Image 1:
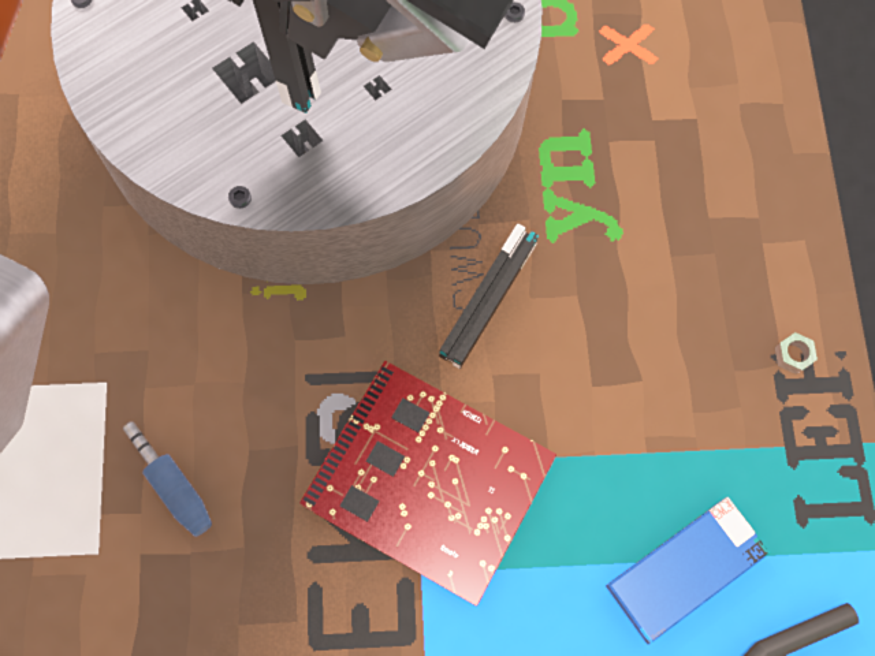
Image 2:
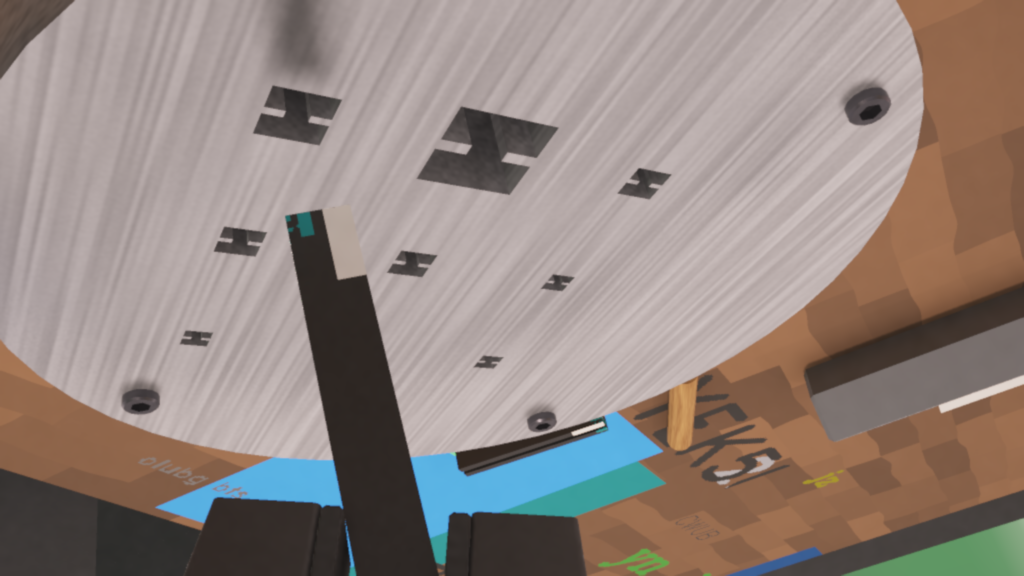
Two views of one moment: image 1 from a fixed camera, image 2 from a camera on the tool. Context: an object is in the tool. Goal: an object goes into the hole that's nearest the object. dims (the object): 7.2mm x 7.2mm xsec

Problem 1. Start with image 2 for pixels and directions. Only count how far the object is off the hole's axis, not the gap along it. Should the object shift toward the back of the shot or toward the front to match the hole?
Toward the front
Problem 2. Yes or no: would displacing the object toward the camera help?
Yes
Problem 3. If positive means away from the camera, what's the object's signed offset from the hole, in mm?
+4.1 mm
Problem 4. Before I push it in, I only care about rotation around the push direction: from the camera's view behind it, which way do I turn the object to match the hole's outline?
Clockwise
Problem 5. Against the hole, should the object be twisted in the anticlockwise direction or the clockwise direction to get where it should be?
clockwise
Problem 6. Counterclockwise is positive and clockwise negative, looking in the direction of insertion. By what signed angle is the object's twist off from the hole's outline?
+23°
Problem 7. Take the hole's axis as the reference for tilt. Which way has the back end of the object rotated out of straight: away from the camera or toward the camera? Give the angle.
Away from the camera, 2°
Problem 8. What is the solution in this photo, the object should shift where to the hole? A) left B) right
A
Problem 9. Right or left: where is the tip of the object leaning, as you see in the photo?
left
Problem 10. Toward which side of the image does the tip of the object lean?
Left
